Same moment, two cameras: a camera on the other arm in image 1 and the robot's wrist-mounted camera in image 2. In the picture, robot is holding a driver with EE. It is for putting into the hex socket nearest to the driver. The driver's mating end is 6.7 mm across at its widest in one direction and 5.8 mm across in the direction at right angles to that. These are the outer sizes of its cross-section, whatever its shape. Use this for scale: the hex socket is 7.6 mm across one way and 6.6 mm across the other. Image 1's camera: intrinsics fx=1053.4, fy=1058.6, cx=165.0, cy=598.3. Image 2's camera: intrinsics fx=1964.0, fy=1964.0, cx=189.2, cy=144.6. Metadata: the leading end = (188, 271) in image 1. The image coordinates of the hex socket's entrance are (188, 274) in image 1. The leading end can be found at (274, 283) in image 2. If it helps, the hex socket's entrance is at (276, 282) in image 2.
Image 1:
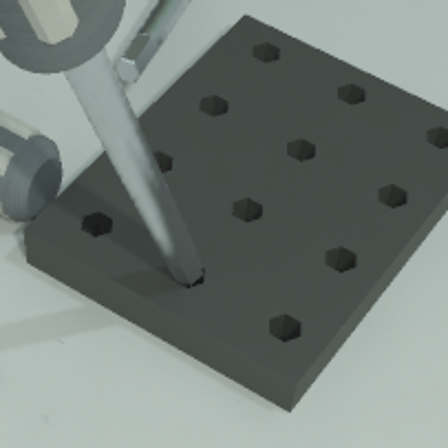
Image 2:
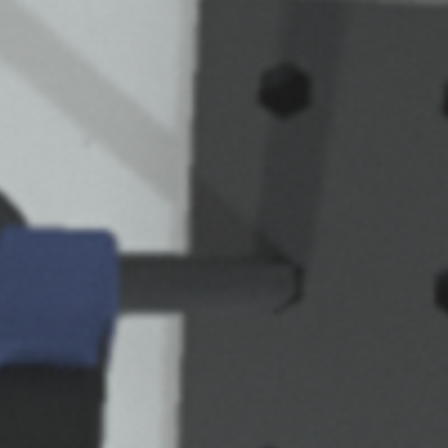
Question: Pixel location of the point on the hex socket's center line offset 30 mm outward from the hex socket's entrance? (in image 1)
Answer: (199, 158)
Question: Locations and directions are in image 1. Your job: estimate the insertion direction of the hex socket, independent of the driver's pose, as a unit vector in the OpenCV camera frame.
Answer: [-0.04, 0.44, 0.90]
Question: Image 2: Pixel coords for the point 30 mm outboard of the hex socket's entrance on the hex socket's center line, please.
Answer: (309, 294)
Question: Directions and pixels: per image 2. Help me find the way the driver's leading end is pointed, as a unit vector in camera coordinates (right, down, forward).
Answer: [0.36, 0.06, 0.93]
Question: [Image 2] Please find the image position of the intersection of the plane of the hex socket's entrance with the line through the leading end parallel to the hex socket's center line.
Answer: (273, 282)
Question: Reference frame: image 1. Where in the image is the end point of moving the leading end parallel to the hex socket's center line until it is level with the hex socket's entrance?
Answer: (188, 275)
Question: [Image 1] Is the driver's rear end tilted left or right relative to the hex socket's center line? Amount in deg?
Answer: 13° left
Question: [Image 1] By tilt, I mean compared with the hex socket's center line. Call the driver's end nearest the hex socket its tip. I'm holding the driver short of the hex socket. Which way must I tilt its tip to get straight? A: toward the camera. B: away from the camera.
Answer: A
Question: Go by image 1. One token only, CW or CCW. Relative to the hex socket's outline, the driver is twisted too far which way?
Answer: CCW
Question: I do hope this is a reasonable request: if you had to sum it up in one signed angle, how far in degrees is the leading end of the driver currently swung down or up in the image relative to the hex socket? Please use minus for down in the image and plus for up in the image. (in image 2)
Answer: -2°
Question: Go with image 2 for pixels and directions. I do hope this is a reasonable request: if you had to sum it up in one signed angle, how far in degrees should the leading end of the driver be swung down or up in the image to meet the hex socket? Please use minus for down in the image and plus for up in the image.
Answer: +2°
